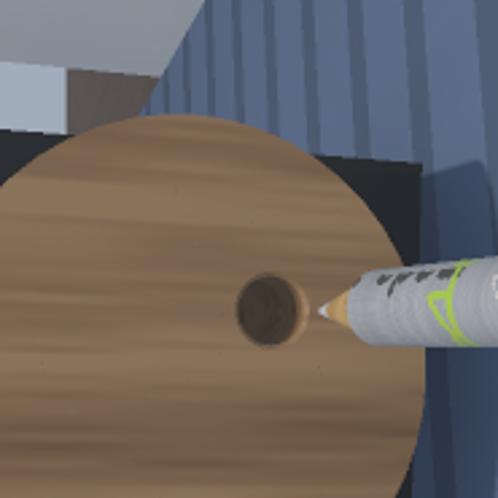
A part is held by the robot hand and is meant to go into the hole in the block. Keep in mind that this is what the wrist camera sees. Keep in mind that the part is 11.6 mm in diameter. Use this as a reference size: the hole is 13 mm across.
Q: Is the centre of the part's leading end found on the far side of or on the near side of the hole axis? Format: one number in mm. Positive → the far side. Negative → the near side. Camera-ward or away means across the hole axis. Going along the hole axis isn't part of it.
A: 0.3
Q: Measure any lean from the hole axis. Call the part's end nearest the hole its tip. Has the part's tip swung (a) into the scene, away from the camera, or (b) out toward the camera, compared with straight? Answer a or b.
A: b
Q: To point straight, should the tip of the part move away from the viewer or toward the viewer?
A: away
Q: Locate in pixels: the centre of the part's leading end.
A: [321, 311]
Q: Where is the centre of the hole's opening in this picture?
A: [272, 310]
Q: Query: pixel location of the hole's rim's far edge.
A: [304, 307]
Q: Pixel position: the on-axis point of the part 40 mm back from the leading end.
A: [446, 304]
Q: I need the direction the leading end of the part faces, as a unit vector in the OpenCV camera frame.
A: [-0.34, -0.02, 0.94]
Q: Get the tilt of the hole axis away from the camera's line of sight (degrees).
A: 19 deg
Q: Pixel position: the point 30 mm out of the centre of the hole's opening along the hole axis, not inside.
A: [332, 305]
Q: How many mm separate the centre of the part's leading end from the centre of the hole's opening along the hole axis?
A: 24.4 mm
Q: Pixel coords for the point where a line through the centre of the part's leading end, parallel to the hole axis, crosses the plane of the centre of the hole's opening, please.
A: [274, 314]
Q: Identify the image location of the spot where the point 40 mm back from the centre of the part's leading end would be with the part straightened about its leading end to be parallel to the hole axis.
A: [429, 302]
